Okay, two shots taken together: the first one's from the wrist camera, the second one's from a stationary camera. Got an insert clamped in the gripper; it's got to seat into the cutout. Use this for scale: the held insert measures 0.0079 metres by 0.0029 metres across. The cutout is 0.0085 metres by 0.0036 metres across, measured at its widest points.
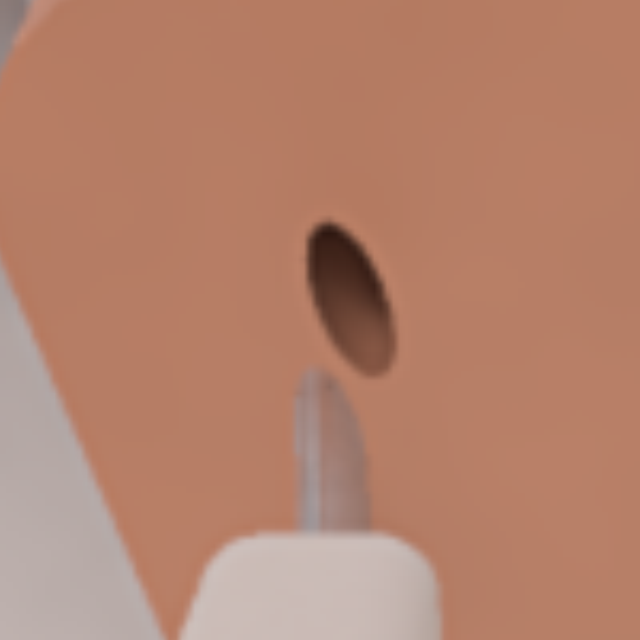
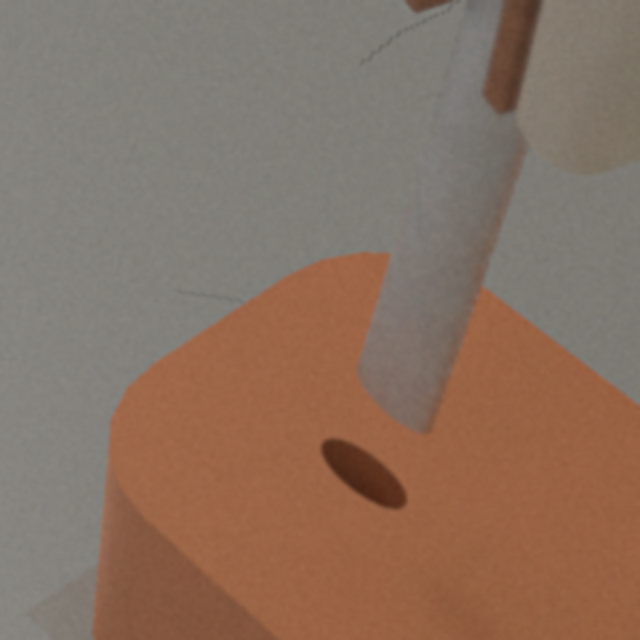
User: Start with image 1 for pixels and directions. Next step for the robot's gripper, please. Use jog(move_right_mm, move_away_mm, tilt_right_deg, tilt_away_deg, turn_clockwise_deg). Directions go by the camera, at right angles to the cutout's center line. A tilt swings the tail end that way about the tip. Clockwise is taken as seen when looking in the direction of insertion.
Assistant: jog(-0.1, -1.9, -5, 2, -6)
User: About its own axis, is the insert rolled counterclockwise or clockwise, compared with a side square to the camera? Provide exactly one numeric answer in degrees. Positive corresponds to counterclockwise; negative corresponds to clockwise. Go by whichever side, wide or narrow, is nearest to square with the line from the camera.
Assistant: 10
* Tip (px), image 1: [331, 444]
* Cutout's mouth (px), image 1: [351, 301]
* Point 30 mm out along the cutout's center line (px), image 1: [305, 614]
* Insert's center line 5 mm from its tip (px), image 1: [334, 493]
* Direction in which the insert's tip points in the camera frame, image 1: [-0.07, -0.53, 0.84]
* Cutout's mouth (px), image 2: [363, 473]
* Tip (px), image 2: [394, 398]
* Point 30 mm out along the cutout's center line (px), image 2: [424, 201]
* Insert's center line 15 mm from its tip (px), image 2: [442, 250]
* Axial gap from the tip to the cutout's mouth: 11.4 mm
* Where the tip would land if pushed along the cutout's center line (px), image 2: [372, 492]
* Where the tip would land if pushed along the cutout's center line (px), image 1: [347, 337]
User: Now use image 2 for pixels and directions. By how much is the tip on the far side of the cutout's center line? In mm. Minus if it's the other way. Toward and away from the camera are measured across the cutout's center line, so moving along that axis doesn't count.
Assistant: -1.7
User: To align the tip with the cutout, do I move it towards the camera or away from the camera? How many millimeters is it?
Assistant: 1.7 mm away
